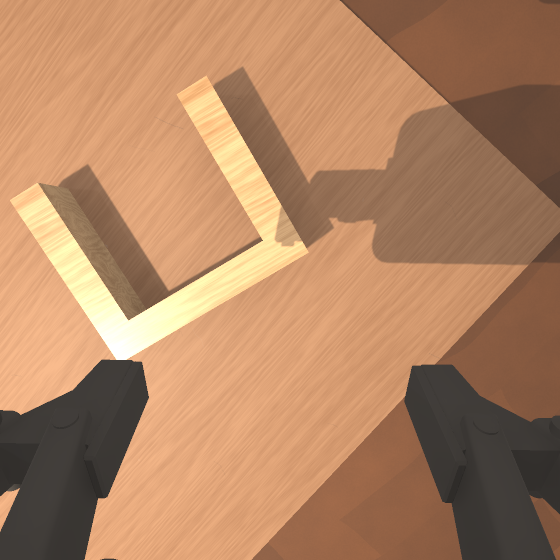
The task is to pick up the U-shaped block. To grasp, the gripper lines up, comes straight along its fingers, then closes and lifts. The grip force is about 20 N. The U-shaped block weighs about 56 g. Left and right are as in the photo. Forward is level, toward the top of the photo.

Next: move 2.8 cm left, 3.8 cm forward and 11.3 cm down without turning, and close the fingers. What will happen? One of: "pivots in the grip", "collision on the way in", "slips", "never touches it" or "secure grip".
collision on the way in
